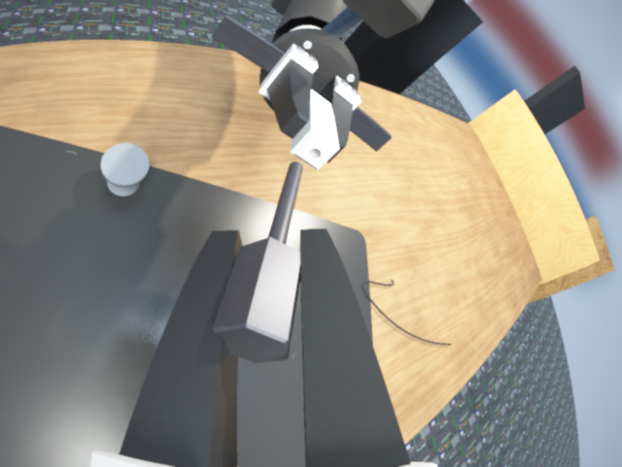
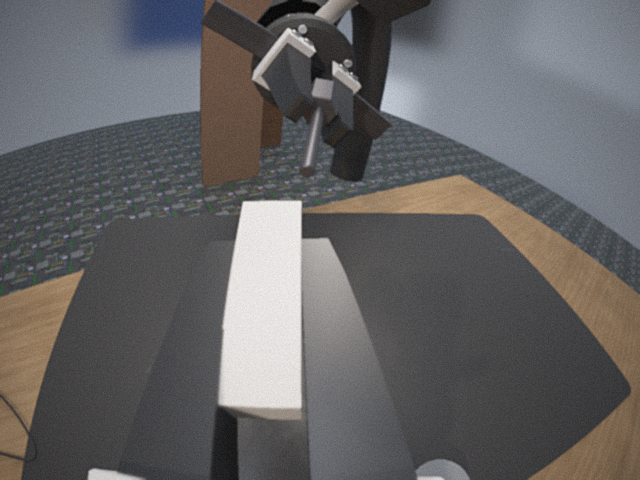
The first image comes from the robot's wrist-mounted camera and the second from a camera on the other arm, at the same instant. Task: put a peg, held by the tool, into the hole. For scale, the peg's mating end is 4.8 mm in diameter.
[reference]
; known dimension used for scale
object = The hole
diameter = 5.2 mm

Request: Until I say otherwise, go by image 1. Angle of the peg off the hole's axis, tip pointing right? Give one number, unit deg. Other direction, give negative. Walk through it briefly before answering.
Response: Tip at [296, 167]
50 mm back along its center line: [265, 286]
If it were straight, that would be at [289, 296]
The difference has a component of 23.6 px left
At about 4.65 px/mm, that's 23.6 / 4.65 = 5.1 mm
Its tail end leans asin(5.1 / 50) = 6° that way, so its tip points right
Answer: 6

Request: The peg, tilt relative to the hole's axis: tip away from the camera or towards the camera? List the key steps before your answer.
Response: Tip at [296, 167]
50 mm back along its center line: [265, 286]
If it were straight, that would be at [289, 296]
The difference has a component of 8.2 px towards the camera
At about 2.6 px/mm, that's 8.2 / 2.6 = 3.2 mm
Its tail end leans asin(3.2 / 50) = 4° that way, so its tip points away from the camera
Answer: Away

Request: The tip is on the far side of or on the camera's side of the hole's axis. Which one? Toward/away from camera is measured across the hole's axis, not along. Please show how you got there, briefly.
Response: Image 1: tip at [296, 167], hole at [314, 153]
Image 2: tip at [306, 171], hole at [273, 215]
Let g be the gap along the axis, d the offset away from image 1's camera, and s the offset to the right in image 1
s ≈ -6.6 mm
In image 1 it looks 4.3 mm out along the axis: 0.51 g + 0.86 d + 0.05 s = 4.3
In image 2 it looks 14.2 mm out along the axis: 0.71 g - 0.61 d + 0.36 s = 14.2
Solving: g = 18.5 mm, d = -5.6 mm
Answer: Camera's side

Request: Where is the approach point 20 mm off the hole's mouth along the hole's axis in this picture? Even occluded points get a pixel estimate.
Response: [315, 183]

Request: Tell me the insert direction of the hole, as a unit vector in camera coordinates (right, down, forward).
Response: [0.00, -0.73, 0.69]

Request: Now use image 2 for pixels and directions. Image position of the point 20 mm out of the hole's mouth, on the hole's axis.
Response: [278, 170]

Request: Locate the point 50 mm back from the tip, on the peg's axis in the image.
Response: [320, 104]

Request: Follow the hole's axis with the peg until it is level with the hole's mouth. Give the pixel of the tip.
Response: [307, 214]

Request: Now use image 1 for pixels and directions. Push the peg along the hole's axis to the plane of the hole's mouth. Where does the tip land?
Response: [297, 140]
